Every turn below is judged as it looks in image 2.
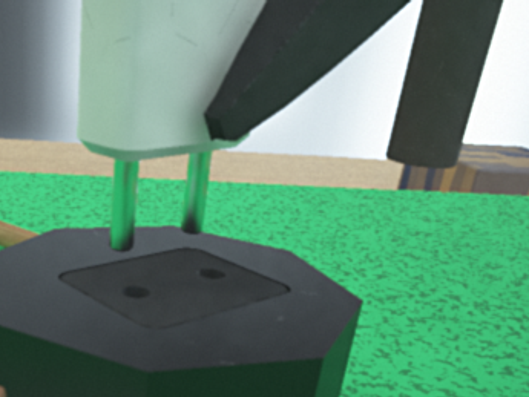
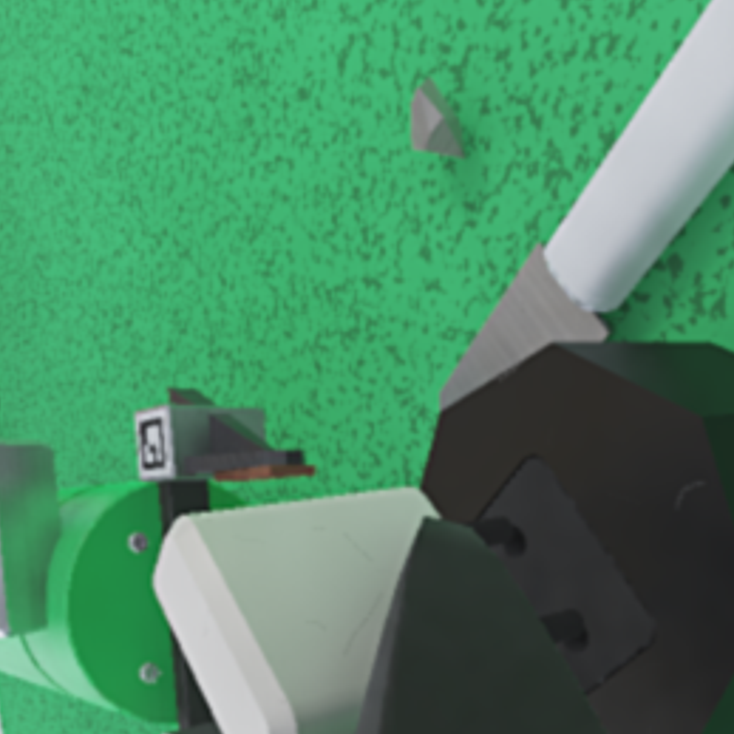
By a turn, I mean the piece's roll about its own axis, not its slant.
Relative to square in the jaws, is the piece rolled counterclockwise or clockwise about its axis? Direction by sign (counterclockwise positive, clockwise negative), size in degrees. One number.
-10
